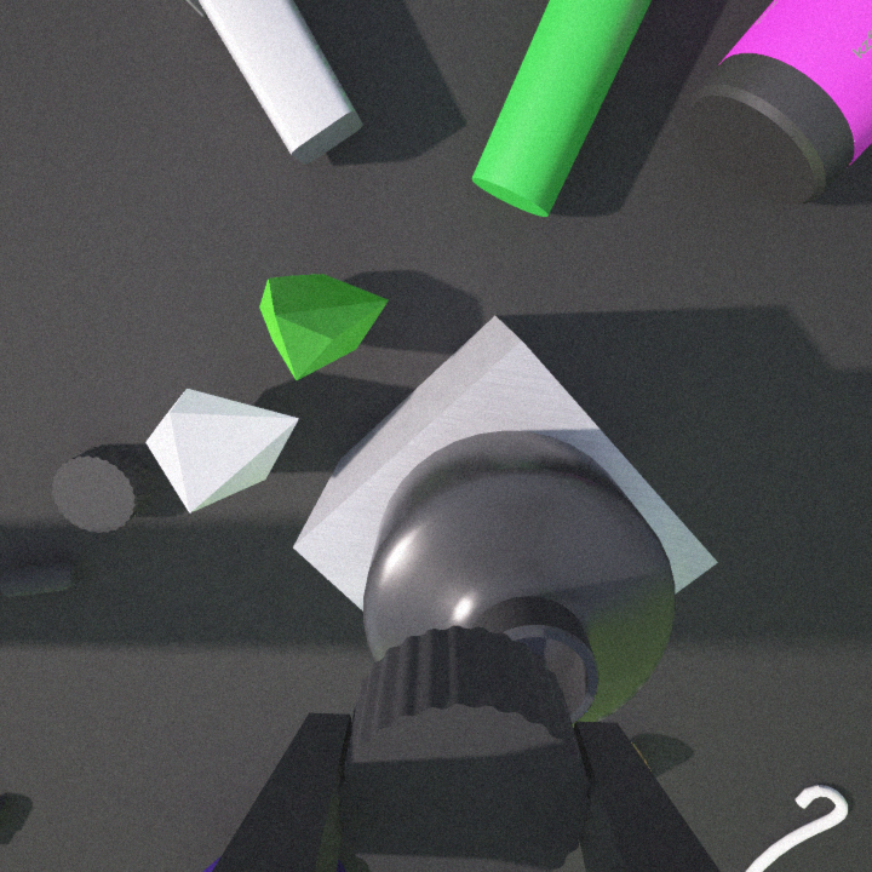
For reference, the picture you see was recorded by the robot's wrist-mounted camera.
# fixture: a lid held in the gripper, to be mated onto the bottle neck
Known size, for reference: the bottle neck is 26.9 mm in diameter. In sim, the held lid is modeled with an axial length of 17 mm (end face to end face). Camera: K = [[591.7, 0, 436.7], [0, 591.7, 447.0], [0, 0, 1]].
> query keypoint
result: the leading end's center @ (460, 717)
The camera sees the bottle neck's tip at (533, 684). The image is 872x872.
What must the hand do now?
Shift the lid 13.7 mm right and 14.5 mm to the far side. Then guide it straight on.
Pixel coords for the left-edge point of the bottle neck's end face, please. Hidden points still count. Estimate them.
(470, 691)
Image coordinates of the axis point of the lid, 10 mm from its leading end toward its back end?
(462, 768)
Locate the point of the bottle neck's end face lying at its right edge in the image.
(597, 676)
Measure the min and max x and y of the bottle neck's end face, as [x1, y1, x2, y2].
[470, 629, 597, 735]
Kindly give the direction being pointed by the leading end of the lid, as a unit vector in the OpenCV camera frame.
[0.01, -0.29, 0.96]
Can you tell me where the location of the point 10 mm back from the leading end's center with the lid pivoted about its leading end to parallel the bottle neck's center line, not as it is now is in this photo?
(462, 768)
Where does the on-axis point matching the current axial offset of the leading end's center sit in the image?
(554, 779)
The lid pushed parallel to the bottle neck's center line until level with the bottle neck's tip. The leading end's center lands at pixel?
(456, 630)
